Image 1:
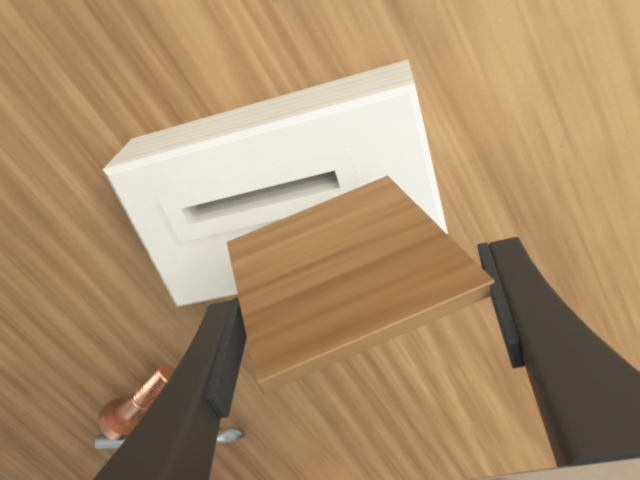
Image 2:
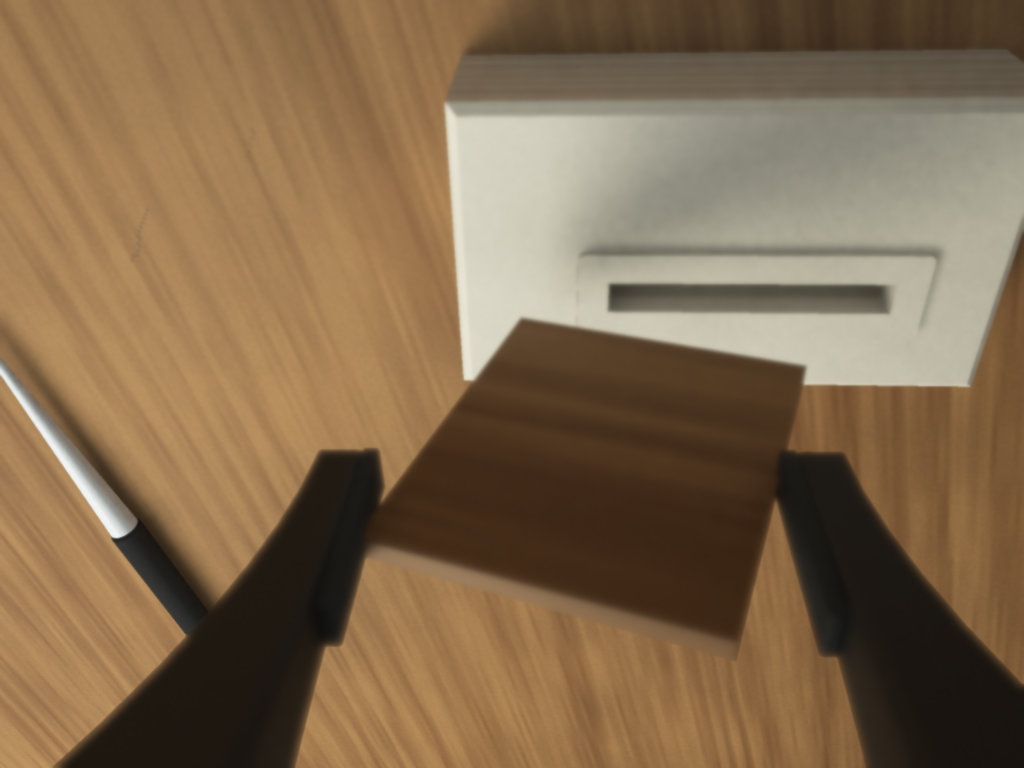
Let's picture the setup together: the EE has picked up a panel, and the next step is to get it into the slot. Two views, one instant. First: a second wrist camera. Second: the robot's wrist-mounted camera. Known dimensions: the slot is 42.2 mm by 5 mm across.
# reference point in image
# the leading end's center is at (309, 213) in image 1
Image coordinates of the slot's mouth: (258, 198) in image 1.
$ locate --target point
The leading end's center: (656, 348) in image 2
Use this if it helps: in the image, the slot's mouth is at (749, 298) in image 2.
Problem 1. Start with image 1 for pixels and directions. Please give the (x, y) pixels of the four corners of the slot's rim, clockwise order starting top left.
(180, 208), (334, 170), (340, 187), (188, 224)
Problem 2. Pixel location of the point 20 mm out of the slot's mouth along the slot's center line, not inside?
(244, 239)
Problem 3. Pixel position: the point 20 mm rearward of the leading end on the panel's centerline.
(332, 253)
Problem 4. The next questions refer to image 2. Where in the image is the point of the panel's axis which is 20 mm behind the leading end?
(614, 431)
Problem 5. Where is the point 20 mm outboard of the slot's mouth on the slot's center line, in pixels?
(772, 375)
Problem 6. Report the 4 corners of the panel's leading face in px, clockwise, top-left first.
(521, 316), (807, 364), (803, 382), (522, 333)
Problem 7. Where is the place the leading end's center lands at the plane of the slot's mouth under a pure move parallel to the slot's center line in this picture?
(649, 296)
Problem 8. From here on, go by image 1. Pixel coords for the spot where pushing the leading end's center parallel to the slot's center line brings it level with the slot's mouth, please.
(314, 185)
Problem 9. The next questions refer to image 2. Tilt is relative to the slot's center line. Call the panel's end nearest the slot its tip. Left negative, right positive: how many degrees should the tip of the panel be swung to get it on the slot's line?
-18°
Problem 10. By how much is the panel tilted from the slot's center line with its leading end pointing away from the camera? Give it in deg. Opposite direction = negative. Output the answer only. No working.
6
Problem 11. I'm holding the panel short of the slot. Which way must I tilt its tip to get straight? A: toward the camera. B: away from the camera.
A
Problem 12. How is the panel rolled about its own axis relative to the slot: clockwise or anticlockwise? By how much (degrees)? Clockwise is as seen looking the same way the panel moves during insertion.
1° anticlockwise
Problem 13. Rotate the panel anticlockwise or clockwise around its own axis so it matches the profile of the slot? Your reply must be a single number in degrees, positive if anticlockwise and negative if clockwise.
-1
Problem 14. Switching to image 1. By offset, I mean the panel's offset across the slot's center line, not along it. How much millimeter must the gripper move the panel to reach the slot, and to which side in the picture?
12.8 mm to the left
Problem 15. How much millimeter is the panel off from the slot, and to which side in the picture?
12.8 mm to the right
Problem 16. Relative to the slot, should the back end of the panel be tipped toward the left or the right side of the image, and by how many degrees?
Toward the left side, 16 degrees
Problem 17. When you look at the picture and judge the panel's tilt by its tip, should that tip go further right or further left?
The tip should go further right.
